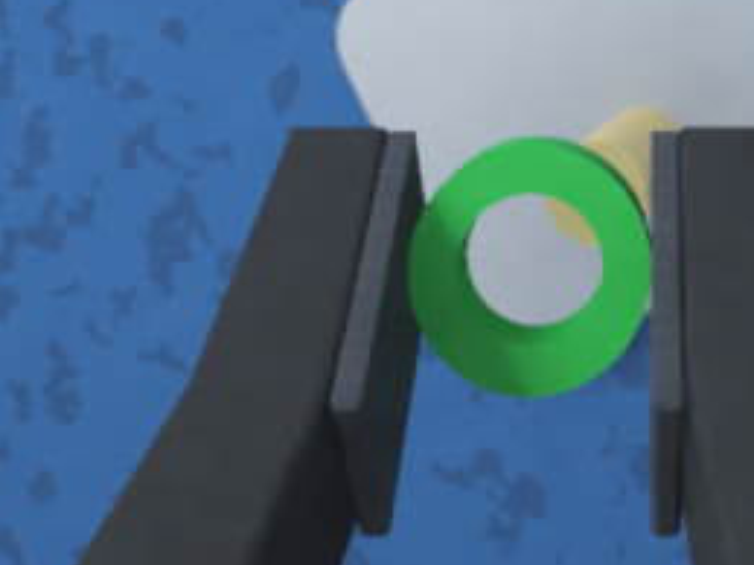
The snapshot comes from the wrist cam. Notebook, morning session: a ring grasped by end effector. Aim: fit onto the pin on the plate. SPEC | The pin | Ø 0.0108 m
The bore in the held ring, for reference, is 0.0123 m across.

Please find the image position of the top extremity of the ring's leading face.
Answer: [537, 135]
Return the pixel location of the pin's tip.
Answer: [596, 193]
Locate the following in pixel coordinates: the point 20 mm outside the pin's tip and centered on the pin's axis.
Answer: [563, 226]
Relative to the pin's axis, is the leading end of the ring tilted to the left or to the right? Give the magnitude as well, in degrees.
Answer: 6° left
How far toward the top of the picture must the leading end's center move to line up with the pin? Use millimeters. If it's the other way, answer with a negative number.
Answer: +1.9
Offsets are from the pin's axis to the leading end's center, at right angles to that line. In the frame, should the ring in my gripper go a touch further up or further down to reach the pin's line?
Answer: up
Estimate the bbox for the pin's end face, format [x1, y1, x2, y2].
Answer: [546, 141, 646, 245]
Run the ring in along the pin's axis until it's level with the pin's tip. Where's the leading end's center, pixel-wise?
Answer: [577, 212]
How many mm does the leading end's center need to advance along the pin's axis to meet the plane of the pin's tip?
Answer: Can't tell exactly when looking along the axis: roughly 20 to 36 mm. A look from the side would settle it.
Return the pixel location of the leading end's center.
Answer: [536, 253]
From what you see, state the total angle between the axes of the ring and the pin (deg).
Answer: 6
